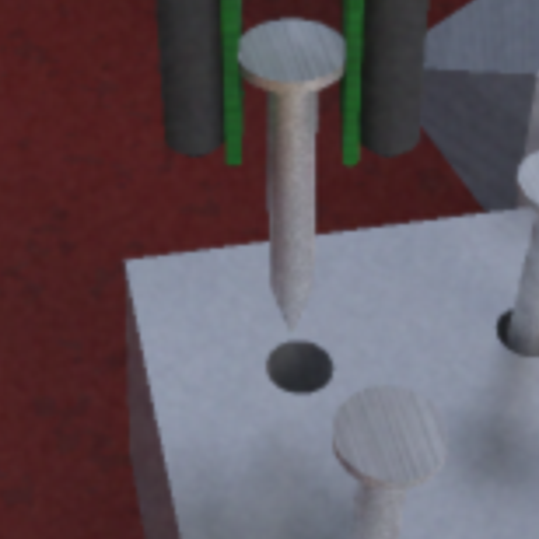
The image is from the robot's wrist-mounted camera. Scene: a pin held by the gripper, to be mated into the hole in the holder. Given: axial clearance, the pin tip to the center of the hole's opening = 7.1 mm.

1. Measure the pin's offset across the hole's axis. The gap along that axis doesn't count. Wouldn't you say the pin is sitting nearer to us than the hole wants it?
Yes
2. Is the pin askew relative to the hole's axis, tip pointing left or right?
Right
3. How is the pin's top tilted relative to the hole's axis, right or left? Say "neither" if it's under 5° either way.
neither
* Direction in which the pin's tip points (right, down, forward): [0.00, 0.80, 0.60]
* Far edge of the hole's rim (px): [301, 340]
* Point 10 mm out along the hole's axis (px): [306, 293]
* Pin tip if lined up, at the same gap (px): [304, 314]
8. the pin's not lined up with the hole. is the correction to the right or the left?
to the right
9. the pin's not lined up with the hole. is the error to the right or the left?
to the left
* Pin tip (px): [291, 330]
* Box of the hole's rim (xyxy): [266, 340, 333, 394]
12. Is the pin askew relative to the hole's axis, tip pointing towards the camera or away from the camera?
Towards
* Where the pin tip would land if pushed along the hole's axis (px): [287, 382]
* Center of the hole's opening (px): [299, 366]
